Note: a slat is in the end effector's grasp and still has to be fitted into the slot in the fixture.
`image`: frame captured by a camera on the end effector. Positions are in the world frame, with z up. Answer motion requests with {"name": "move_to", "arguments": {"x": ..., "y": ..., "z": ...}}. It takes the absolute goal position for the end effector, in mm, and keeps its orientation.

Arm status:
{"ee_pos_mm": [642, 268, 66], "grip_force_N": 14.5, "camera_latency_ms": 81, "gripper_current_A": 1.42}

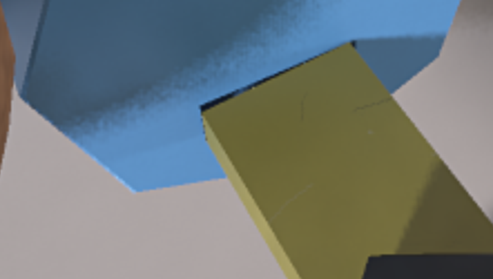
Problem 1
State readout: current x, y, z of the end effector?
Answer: [642, 268, 66]
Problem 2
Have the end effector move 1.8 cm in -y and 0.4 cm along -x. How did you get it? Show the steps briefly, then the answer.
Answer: Now at [642, 268, 66]
Move by [-4, -18, 0]
x: 642 - 4 = 638
y: 268 - 18 = 250
z: 66 + 0 = 66
=> {"name": "move_to", "arguments": {"x": 638, "y": 250, "z": 66}}
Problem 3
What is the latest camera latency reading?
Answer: 81 ms
